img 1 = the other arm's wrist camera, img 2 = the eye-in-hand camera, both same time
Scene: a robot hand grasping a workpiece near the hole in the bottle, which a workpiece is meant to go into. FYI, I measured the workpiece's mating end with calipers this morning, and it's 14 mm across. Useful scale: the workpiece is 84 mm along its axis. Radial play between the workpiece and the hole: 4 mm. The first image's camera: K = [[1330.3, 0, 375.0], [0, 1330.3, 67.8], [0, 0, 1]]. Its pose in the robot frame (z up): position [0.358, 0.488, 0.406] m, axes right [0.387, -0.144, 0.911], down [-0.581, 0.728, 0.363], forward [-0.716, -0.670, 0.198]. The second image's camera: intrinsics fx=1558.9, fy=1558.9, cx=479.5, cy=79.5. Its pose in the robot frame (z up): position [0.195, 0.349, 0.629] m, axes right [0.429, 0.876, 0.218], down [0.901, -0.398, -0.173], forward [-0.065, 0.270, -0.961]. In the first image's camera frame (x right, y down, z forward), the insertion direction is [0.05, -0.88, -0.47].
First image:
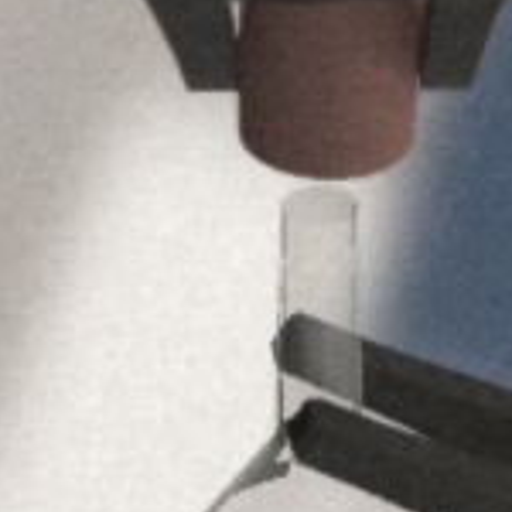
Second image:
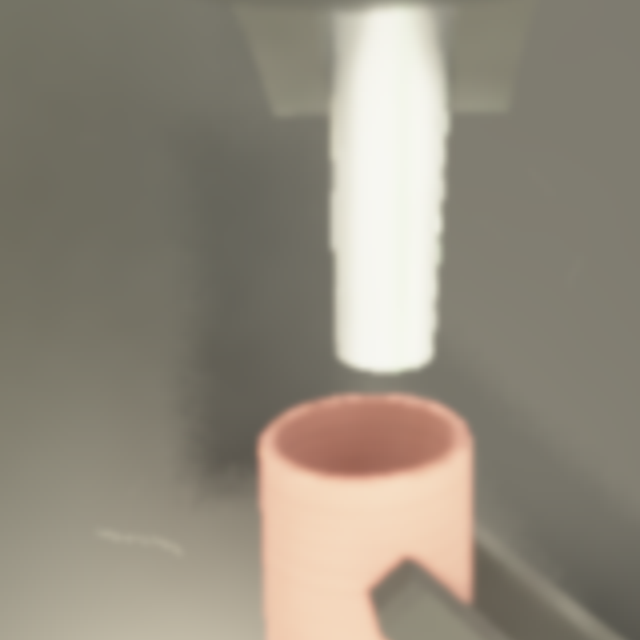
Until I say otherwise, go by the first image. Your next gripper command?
It's lined up and straight, so guide it straight in.
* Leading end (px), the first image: (319, 204)
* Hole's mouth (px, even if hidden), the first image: (326, 134)
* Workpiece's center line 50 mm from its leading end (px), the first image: (318, 469)
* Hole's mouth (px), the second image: (365, 435)
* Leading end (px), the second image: (384, 350)
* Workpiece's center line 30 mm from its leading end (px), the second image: (389, 106)
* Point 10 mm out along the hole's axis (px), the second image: (363, 356)
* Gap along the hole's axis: 10 mm
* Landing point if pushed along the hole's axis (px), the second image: (386, 431)
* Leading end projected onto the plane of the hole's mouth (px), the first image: (321, 143)

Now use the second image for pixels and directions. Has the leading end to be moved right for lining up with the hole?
No

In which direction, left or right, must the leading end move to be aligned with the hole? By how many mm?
Left, 2 mm
